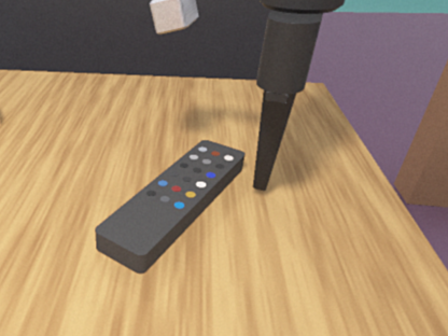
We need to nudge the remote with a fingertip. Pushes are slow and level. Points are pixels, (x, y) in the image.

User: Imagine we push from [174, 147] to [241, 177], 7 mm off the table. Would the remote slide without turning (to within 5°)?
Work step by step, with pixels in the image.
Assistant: In the image, it goes mostly right.
The center of mass is at [178, 195].
The push's line passes above the center of mass.
Pushing right, above the center of mass, turns it clockwise.
Answer: No
